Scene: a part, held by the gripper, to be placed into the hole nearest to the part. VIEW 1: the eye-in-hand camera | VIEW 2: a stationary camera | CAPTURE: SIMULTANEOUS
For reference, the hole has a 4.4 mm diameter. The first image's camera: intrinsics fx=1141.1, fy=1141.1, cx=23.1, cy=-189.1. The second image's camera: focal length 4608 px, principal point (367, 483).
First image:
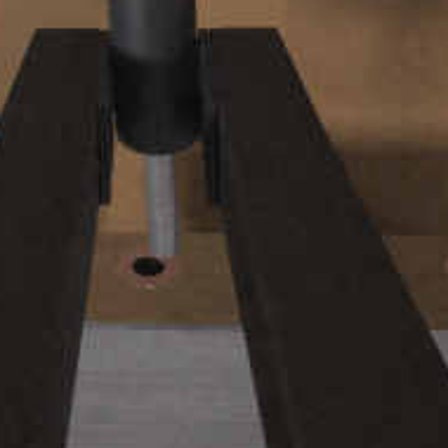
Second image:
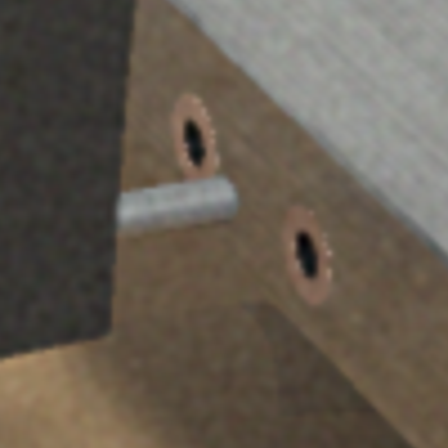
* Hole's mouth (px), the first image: (148, 266)
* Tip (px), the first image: (165, 251)
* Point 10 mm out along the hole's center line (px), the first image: (146, 201)
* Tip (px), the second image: (230, 198)
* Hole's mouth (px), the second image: (306, 255)
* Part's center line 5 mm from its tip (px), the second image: (178, 207)
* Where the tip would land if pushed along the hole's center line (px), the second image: (297, 184)
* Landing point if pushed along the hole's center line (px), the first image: (166, 294)
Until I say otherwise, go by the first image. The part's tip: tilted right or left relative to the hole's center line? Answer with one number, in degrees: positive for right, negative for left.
1.4
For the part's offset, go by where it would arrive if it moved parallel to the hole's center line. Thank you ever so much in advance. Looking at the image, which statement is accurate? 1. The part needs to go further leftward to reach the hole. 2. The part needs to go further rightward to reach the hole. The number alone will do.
1
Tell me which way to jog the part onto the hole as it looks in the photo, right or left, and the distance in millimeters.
Left, 2.3 millimeters
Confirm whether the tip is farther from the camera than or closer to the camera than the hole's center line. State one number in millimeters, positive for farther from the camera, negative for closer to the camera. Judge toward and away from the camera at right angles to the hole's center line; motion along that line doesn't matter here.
-5.7
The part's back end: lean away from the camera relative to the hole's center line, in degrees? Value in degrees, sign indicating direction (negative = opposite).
-3.2
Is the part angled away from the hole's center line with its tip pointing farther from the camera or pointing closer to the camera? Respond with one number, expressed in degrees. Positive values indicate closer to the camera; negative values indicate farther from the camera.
-3.2
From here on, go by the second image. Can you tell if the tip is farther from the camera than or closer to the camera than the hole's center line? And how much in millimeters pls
Closer, 1.1 mm
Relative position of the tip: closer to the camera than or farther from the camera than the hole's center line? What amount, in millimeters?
Closer, 1.1 mm
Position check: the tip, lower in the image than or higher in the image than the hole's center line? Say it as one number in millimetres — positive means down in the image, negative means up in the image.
-6.0
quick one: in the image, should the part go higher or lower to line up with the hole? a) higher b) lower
b
